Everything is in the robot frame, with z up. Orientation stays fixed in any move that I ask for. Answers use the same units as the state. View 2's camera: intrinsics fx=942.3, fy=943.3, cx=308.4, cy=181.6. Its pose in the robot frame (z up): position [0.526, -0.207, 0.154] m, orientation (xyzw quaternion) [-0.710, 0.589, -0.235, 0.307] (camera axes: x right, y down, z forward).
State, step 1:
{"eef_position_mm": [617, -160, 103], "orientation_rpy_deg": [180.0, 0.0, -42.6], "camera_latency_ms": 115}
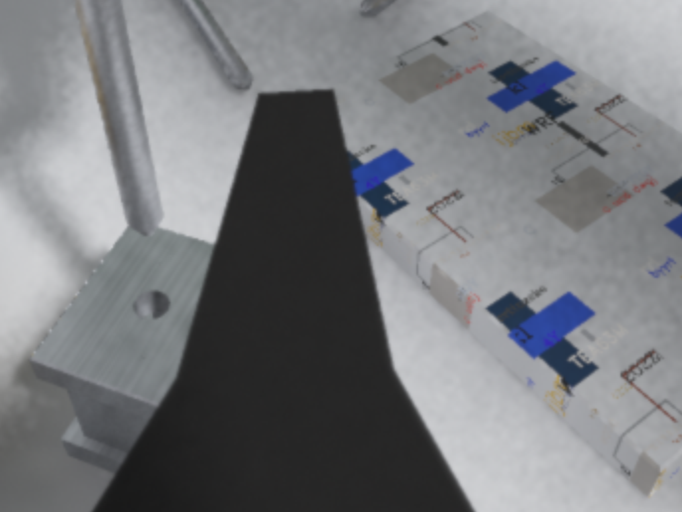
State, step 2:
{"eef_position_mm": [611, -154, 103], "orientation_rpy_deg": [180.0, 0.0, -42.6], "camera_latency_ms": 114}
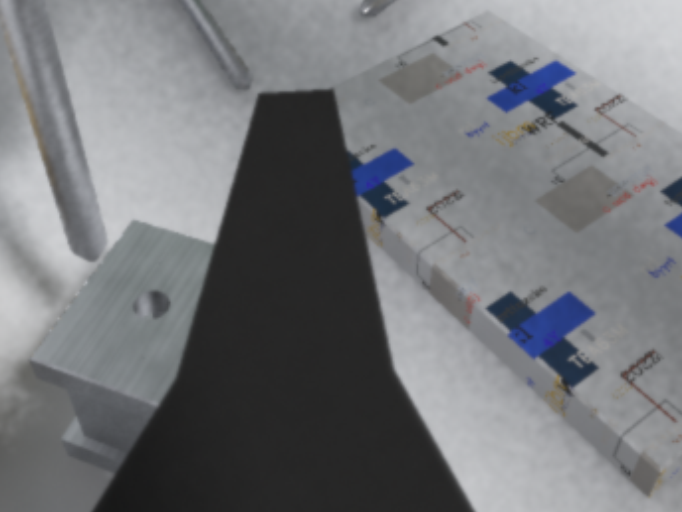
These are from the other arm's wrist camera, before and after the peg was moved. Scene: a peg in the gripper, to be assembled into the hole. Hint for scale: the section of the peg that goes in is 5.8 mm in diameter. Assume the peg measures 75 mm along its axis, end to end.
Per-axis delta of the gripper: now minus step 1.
[-6, 6, 0]
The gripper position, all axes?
[611, -154, 103]
